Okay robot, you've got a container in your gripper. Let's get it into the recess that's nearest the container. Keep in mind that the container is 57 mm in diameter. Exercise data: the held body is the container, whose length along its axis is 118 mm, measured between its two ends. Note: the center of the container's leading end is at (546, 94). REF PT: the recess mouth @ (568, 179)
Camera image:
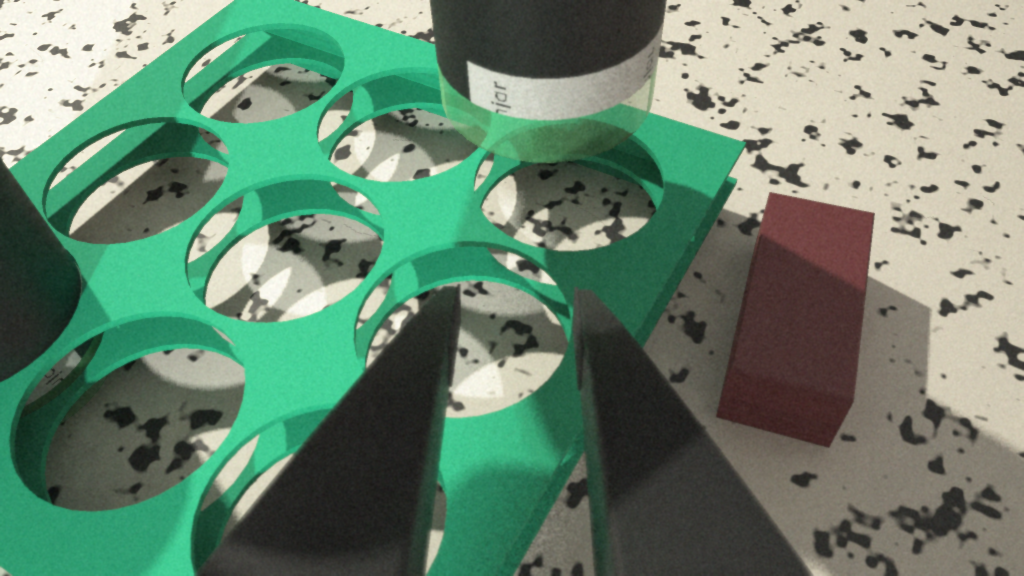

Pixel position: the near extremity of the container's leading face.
(546, 162)
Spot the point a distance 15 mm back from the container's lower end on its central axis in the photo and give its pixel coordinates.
(547, 48)
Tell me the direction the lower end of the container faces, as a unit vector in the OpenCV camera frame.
[0.03, 0.61, 0.79]
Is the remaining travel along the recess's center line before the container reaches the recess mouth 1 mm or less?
no
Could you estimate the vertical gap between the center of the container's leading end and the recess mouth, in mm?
35
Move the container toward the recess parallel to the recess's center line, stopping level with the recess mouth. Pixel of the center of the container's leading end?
(548, 188)
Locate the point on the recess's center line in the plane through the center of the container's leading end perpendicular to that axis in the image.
(569, 85)
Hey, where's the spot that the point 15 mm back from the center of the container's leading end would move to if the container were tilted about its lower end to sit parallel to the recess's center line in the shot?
(546, 47)
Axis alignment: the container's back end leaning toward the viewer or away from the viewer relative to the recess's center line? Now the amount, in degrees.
1 degree toward
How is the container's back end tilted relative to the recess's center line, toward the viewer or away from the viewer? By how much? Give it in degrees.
1 degree toward
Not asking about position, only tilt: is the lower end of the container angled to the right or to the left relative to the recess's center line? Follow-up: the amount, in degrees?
1 degree left
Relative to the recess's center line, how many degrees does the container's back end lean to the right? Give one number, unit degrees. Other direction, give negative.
1
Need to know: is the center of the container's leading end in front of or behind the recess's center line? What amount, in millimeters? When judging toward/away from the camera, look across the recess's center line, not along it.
4 mm in front
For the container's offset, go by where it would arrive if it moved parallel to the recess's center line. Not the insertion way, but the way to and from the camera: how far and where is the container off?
4 mm too close to the camera
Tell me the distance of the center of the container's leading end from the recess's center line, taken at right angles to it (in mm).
7
